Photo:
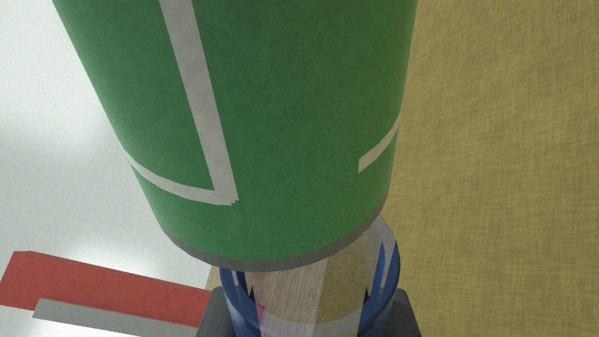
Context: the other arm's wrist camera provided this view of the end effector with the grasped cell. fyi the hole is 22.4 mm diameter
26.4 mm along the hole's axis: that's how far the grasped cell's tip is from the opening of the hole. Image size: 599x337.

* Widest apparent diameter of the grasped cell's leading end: 239 px
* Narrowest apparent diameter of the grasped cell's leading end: 173 px
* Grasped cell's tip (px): x=271, y=169
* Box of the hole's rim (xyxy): [234, 194, 385, 323]

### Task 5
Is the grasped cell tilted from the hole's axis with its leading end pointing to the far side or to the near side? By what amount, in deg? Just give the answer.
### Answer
0°
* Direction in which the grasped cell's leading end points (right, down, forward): [0.04, 0.72, 0.69]
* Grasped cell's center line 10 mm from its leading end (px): x=258, y=74

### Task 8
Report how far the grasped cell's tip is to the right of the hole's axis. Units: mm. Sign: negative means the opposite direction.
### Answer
-4.0

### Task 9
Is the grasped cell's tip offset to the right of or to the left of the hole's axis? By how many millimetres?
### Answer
4.0 mm left
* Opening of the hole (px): x=309, y=250

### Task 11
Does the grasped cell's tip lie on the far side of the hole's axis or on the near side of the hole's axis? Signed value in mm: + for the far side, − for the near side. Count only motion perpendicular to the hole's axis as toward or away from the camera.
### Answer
-8.9

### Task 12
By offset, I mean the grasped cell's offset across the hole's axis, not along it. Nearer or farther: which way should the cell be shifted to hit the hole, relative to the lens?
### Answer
Farther
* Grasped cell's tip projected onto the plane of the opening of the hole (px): x=283, y=308

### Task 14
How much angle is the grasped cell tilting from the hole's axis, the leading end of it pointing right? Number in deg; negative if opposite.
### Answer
+2
